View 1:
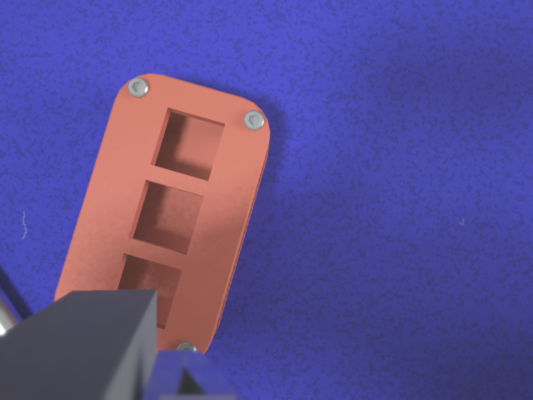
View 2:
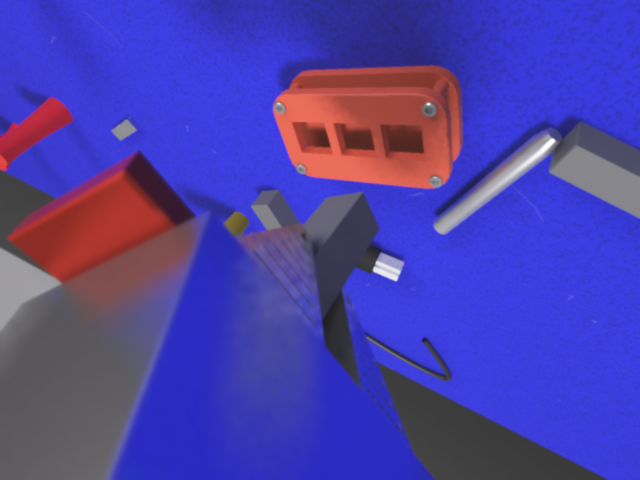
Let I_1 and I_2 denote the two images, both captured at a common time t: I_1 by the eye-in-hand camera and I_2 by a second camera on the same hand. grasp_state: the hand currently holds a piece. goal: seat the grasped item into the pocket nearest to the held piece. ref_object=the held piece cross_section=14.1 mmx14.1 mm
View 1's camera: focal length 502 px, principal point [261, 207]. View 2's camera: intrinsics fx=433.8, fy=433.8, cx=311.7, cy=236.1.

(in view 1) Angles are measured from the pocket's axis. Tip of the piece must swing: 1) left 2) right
2
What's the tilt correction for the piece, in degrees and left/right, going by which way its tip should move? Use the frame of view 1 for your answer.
8° right
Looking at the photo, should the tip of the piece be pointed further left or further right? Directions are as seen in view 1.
It should be pointed further right.
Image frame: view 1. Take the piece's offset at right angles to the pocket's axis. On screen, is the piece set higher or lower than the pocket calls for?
lower
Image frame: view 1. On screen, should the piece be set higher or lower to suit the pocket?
higher
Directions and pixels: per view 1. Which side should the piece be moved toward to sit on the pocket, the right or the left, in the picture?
left
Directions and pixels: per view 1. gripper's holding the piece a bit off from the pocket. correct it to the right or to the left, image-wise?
to the left
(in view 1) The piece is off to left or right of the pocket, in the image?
Right
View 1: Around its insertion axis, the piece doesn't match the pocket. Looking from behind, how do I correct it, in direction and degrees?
Clockwise by 16°
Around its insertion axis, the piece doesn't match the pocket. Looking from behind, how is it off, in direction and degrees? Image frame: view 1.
Counter-clockwise by 16°
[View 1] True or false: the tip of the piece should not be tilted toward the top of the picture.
True
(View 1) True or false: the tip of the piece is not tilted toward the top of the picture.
False
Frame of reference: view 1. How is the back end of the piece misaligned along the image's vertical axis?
Tilted down
